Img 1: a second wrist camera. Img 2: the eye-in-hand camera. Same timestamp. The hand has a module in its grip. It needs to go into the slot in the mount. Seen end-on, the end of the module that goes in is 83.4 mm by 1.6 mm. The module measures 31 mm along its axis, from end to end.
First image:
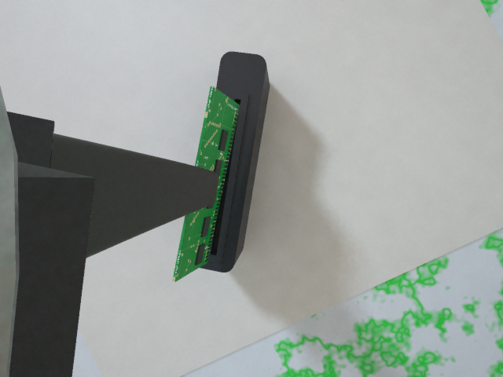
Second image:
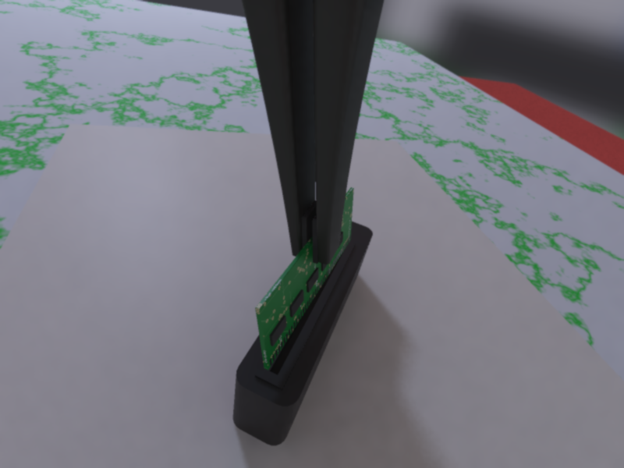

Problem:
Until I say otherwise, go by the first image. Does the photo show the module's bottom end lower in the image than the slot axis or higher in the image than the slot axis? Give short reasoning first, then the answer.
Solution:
Leading end at (222, 185), slot at (225, 178)
Gap along the axis ≈ 6.2 mm
Pushed straight in, it lands at (224, 185)
Its miss has a component of 6.8 px toward the bottom of the picture
Scale that way ≈ 1.85 px/mm
Offset = 6.8 / 1.85 = 3.7 mm
=> lower
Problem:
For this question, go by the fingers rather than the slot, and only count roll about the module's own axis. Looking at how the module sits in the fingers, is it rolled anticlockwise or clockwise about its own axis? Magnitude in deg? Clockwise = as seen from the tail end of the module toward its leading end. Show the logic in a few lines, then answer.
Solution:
Across its leading end, its midline runs from (207, 258) to (237, 109)
Square in the fingers, that would run from (210, 259) to (233, 108)
So it's rolled about 3° clockwise
=> clockwise, 3°
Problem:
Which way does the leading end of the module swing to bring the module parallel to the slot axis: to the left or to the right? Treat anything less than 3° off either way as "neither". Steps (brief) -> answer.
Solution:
Leading end at (222, 185)
10 mm back along its center line: (213, 186)
If it were straight, that would be at (217, 186)
The difference has a component of 3.9 px to the left
At about 2.02 px/mm, that's 3.9 / 2.02 = 1.9 mm
Its tail end leans asin(1.9 / 10) = 11° that way, so its leading end points to the right
=> left
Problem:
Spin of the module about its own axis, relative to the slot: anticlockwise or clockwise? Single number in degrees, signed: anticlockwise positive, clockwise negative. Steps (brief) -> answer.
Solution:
Across its leading end, its midline runs from (207, 258) to (237, 109)
Matched to the slot, that would run from (210, 259) to (233, 108)
So it's rolled about 3° clockwise
=> -3
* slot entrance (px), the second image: (316, 295)
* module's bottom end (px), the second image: (315, 292)
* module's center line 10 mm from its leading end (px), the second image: (315, 275)
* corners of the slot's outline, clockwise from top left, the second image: (341, 243), (346, 245), (278, 374), (270, 370)
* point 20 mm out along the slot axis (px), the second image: (324, 264)
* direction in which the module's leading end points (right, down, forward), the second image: [0.01, 0.81, 0.59]
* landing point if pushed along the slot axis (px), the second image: (313, 301)
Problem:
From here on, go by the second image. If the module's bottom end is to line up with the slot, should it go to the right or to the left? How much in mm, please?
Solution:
right, 0.5 mm
